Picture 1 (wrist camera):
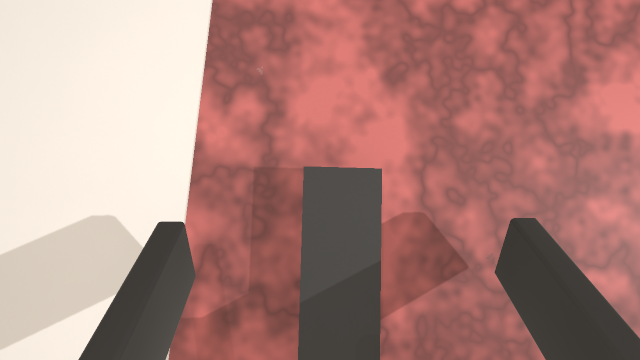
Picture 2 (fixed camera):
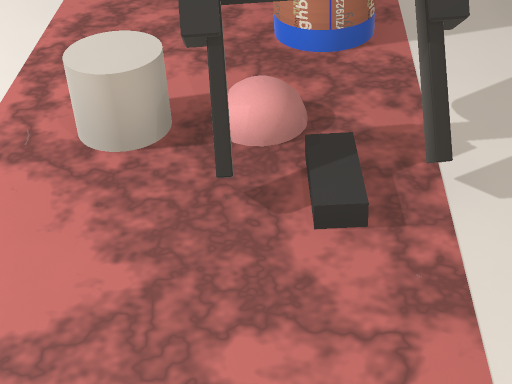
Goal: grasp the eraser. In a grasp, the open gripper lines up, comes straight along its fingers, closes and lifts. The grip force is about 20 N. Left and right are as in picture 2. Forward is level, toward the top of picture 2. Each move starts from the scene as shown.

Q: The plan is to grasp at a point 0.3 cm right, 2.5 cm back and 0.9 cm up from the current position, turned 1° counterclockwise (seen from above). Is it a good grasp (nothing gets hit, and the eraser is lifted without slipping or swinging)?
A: No

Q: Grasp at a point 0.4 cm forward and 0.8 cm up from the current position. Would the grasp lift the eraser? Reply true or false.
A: false

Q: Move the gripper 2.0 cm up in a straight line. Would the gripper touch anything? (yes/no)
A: no

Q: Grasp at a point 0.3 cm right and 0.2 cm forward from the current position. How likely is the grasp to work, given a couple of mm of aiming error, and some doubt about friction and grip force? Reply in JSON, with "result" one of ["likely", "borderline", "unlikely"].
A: {"result": "borderline"}

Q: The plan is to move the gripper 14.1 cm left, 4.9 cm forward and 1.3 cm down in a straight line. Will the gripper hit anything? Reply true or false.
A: true

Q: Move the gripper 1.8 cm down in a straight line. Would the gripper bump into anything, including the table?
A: Yes
